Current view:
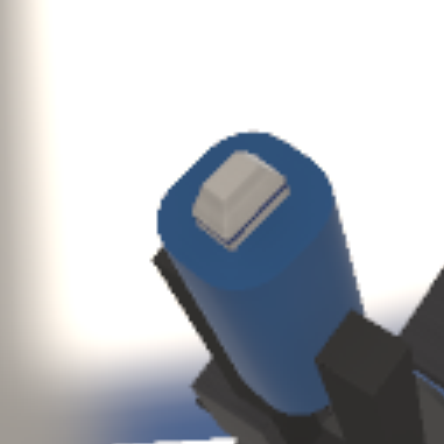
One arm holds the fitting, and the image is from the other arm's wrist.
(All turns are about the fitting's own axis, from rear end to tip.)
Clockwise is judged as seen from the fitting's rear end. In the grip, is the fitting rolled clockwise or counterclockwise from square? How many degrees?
8 degrees counterclockwise
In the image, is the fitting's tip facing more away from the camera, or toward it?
toward
